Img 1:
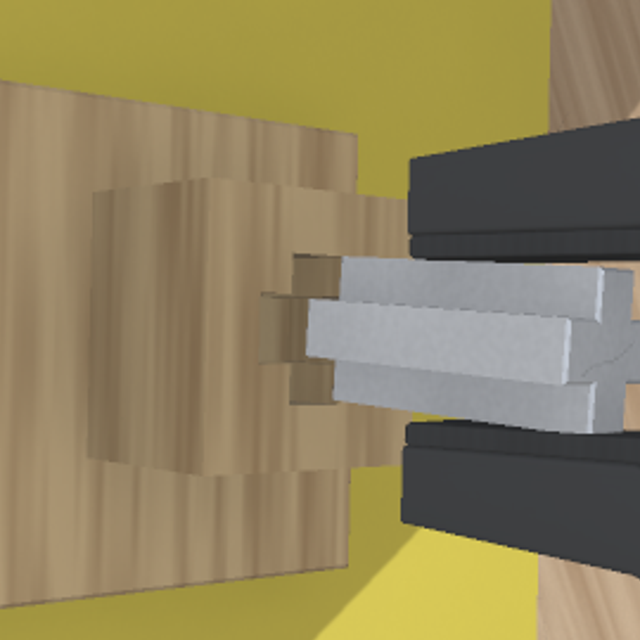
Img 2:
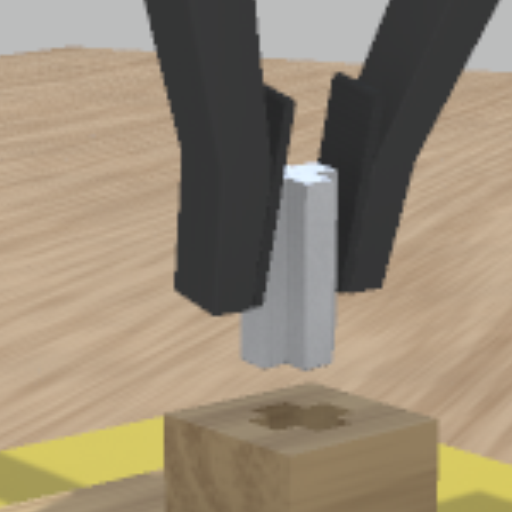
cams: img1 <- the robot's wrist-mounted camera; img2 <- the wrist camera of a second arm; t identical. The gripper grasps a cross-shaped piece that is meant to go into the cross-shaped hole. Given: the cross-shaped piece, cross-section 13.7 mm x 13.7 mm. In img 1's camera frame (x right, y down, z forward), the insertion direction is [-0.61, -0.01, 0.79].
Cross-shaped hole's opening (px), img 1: (316, 329)
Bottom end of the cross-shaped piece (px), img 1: (353, 328)
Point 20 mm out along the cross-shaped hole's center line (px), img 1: (465, 332)
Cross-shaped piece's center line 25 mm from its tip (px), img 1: (582, 349)
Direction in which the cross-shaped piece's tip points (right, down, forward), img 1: [-0.67, -0.07, 0.74]
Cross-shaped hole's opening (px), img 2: (301, 416)
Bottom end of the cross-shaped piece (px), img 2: (288, 355)
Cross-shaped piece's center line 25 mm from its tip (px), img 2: (289, 191)
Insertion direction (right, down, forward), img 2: [-0.04, 0.96, 0.28]
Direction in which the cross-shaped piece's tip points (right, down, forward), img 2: [-0.06, 0.92, 0.38]
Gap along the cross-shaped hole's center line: 8.6 mm
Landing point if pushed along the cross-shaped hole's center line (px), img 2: (288, 412)
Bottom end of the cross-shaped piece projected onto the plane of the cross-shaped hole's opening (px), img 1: (293, 327)

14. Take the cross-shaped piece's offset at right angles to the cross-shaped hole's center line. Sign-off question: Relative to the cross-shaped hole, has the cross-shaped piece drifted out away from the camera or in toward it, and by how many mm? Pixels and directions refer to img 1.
In toward the camera, 3.2 mm

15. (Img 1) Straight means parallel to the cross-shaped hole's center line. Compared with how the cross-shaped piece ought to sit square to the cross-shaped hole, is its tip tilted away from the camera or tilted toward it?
Toward it

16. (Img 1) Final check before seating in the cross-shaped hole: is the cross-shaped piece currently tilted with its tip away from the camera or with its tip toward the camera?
It is tilted with its tip 5° toward the camera.

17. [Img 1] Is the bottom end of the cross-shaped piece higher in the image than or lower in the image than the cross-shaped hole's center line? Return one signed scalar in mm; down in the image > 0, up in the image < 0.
-0.2

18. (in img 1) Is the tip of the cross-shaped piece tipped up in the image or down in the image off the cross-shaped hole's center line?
Up

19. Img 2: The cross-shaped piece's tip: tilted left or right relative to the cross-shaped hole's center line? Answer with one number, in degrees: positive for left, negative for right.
1

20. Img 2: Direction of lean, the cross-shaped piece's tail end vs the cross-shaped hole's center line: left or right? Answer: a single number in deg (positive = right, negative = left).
1
